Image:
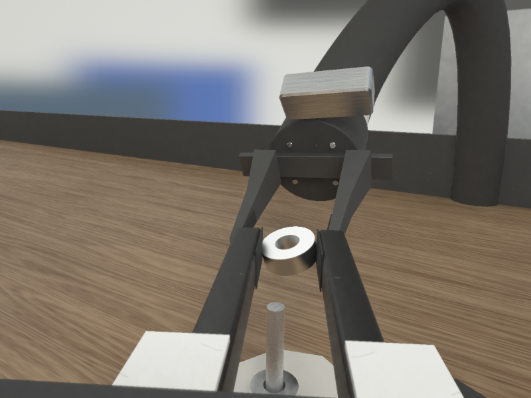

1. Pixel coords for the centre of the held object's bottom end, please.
(291, 258)

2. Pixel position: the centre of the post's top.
(275, 306)

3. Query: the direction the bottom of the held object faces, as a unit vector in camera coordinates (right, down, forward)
[0.24, 0.87, 0.42]

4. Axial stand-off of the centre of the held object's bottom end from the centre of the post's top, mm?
29.2 mm

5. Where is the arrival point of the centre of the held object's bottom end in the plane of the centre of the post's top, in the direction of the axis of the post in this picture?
(290, 312)

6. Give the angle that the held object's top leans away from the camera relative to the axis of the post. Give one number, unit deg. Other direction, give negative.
-13

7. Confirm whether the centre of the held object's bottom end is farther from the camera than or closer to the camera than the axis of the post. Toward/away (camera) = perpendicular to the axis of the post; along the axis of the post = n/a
closer

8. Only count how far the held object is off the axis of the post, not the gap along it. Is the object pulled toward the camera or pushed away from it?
pulled

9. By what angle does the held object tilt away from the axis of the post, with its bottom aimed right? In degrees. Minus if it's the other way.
14

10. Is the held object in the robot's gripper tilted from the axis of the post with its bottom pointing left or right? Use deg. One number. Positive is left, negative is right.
-14

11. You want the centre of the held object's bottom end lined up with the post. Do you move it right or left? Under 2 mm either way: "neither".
left
